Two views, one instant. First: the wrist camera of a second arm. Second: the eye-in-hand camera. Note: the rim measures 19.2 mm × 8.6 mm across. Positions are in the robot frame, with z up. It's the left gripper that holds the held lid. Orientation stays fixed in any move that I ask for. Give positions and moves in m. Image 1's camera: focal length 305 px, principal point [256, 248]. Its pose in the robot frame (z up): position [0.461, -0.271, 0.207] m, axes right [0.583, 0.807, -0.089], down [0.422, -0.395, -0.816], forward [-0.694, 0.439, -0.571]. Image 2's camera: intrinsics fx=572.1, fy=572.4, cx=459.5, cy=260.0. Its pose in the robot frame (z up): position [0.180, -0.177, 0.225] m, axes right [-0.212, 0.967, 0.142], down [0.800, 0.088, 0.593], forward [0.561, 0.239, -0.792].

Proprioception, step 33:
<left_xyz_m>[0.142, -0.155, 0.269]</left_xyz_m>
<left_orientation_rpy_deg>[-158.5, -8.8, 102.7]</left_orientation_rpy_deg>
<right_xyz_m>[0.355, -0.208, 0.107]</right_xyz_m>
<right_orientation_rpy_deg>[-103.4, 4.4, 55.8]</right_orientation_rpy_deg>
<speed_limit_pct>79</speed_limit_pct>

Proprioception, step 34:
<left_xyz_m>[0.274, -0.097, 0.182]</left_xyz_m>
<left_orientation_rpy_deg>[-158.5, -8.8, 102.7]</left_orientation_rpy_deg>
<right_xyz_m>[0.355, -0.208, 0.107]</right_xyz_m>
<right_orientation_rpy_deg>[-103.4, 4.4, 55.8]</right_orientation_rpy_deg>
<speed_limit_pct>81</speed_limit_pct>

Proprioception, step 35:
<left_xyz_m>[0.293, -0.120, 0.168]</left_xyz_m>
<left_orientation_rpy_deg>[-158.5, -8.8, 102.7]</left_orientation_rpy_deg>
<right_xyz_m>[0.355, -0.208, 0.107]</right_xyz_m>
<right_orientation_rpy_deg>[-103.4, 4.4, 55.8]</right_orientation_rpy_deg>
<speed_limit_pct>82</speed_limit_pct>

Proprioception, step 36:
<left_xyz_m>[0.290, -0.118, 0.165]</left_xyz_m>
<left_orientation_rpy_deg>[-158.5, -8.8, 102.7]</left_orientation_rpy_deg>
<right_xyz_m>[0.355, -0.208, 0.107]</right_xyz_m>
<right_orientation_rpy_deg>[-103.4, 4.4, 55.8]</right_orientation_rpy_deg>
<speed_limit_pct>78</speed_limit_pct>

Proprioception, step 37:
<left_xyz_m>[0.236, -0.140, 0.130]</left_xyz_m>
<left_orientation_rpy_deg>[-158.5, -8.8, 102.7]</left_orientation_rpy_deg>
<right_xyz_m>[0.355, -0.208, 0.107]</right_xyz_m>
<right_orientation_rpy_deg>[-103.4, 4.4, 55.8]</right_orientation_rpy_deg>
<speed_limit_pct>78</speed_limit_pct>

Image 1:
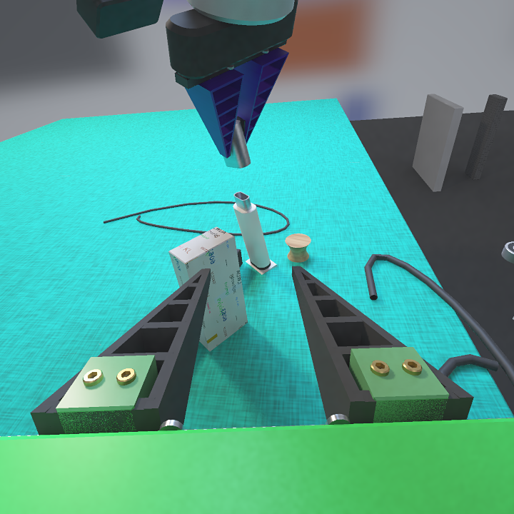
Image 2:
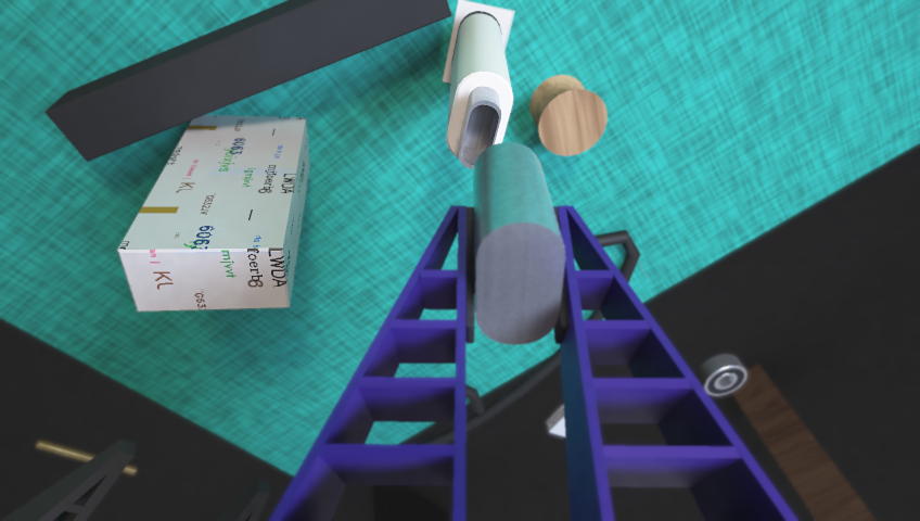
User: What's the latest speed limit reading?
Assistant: 78%
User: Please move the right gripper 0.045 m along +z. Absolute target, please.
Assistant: [0.355, -0.208, 0.152]
